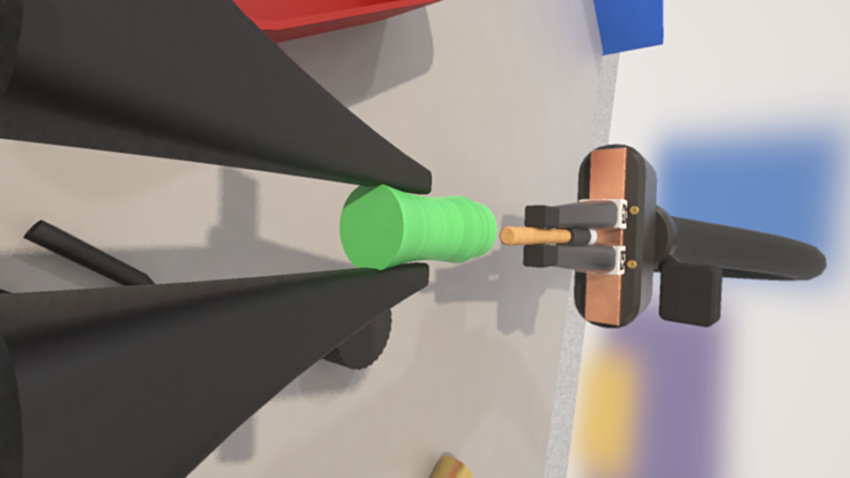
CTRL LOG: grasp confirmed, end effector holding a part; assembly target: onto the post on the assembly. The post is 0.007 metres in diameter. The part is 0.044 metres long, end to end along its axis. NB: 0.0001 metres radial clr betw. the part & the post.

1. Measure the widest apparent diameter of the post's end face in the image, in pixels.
15 px
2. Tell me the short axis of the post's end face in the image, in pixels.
14 px
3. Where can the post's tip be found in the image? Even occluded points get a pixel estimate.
(507, 235)
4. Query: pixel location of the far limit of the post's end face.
(500, 235)
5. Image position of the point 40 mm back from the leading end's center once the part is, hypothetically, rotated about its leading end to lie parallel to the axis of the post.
(382, 227)
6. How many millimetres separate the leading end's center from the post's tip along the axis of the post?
25.3 mm
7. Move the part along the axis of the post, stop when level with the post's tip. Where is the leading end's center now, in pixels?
(507, 231)
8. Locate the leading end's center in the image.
(471, 230)
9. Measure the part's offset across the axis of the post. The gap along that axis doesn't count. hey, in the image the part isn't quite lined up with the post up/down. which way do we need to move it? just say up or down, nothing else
down
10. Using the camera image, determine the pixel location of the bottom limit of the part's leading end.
(471, 258)
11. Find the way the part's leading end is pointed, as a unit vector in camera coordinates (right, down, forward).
[0.60, 0.00, 0.80]
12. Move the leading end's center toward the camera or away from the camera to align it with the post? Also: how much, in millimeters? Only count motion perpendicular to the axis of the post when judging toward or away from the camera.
away, 0.1 mm
